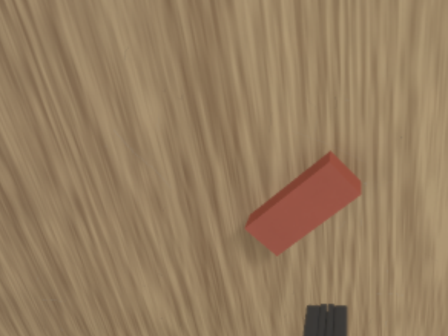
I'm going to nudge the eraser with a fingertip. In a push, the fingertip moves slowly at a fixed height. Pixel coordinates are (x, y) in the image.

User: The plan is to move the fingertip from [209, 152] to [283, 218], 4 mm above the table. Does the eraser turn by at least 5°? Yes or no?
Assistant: Yes
